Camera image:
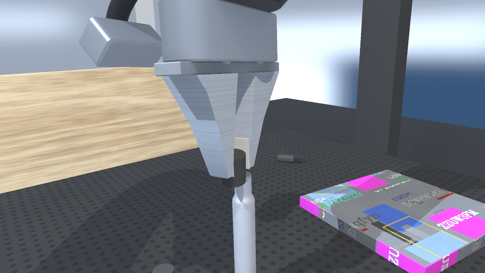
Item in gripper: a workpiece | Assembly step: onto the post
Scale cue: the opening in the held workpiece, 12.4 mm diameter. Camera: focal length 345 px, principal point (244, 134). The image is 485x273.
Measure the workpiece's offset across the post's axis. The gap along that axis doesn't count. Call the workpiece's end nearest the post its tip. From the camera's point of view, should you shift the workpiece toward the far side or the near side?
The far side
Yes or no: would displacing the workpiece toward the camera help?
No
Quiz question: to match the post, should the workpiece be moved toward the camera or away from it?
Away from it
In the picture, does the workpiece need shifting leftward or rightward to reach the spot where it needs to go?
It needs shifting rightward.
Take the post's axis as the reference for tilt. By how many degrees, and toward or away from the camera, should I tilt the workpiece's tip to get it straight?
7 degrees, toward the camera.
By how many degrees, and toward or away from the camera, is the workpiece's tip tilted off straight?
7 degrees, away from the camera.
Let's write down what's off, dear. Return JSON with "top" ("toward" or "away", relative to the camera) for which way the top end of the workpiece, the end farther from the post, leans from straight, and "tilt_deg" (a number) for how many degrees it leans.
{"top": "toward", "tilt_deg": 7}
